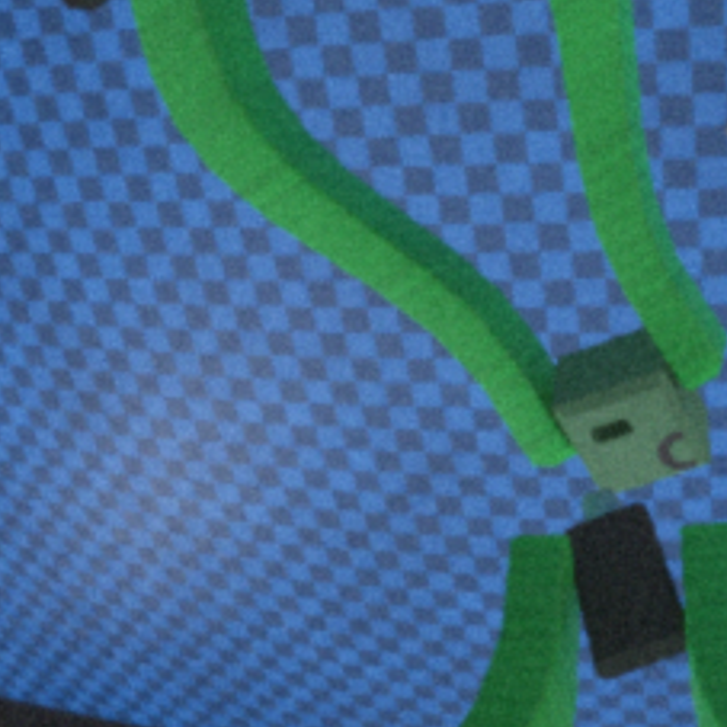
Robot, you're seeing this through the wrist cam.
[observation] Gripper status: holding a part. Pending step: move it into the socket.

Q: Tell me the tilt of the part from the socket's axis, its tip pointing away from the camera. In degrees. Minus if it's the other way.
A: 4
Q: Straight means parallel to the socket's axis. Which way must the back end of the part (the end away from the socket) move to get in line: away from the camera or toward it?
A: Away from the camera
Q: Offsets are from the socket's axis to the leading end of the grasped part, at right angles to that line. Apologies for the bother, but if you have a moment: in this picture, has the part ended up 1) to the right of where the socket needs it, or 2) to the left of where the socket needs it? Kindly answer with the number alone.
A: 2
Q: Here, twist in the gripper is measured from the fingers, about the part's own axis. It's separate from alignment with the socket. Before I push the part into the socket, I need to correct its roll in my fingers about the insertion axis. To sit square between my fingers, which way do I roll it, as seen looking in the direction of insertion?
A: Clockwise
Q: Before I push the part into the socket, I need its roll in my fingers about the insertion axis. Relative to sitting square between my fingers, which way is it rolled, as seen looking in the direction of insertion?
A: Counterclockwise
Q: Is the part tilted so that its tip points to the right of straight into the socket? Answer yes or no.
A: no
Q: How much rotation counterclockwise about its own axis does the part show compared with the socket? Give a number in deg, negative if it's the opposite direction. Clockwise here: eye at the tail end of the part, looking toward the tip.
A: -5
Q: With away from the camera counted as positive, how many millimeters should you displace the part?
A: -3 mm
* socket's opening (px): (611, 431)
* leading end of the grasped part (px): (597, 494)
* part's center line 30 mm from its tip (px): (637, 630)
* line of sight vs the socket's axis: 37°
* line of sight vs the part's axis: 37°
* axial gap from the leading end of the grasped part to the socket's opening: 12 mm
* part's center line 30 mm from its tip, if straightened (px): (588, 643)
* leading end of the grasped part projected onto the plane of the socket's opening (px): (600, 445)
